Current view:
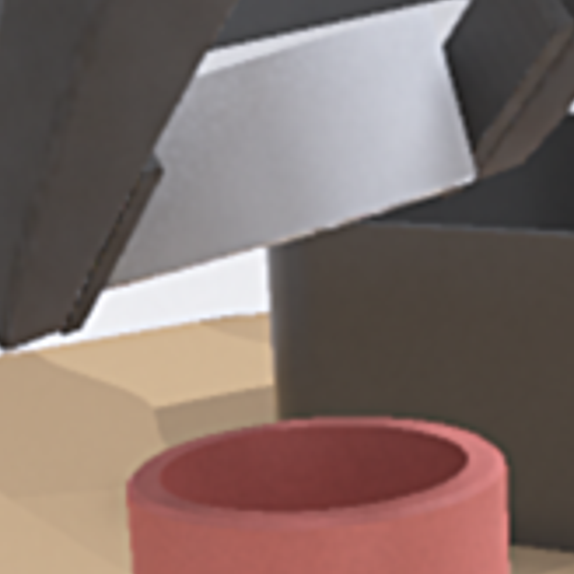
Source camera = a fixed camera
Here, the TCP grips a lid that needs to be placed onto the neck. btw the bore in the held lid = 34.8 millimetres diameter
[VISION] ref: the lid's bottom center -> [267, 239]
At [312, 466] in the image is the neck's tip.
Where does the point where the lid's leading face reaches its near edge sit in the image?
[258, 249]
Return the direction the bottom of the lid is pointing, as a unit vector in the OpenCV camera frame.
[0.29, 0.95, 0.12]
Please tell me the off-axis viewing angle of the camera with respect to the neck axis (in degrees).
74 deg
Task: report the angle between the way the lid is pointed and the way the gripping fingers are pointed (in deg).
66 deg
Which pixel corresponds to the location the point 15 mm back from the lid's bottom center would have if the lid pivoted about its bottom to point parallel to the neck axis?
[257, 70]
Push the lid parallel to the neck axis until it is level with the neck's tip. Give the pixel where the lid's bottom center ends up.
[280, 450]
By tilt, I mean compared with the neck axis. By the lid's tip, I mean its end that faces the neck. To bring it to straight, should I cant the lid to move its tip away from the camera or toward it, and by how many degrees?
Tip away from the camera, 10°
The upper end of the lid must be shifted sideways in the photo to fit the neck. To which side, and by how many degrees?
Right, 12°
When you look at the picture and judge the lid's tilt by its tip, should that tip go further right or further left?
The tip should go further left.
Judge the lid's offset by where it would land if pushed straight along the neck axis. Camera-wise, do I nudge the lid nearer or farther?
nearer
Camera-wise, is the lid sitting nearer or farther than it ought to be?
farther
